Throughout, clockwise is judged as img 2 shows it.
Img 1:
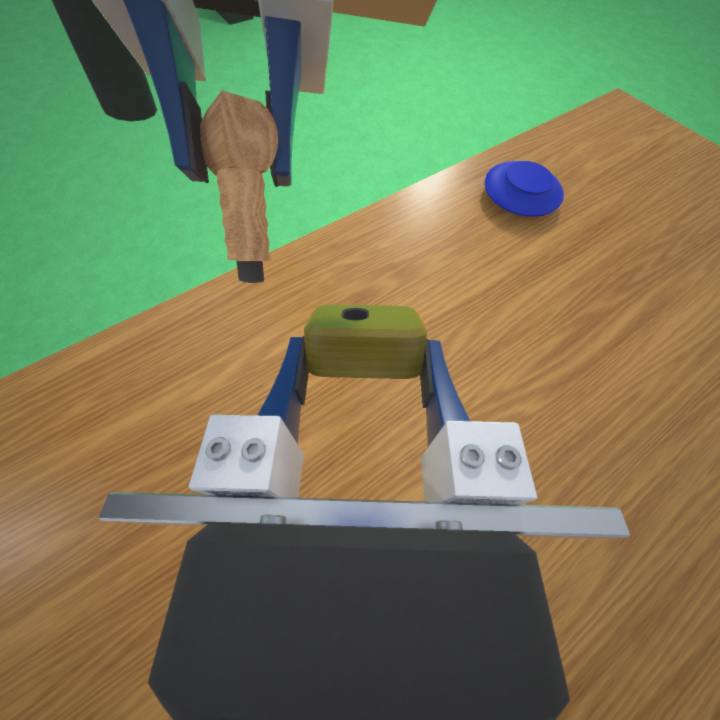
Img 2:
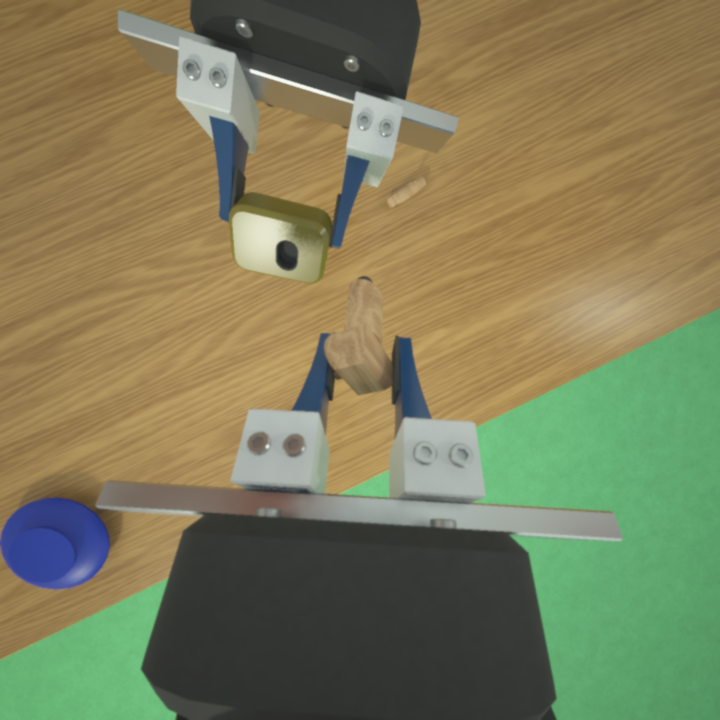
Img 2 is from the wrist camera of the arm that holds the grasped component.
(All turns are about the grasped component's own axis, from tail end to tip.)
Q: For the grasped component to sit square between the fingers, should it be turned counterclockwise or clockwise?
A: clockwise

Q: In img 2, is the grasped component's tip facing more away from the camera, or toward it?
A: away
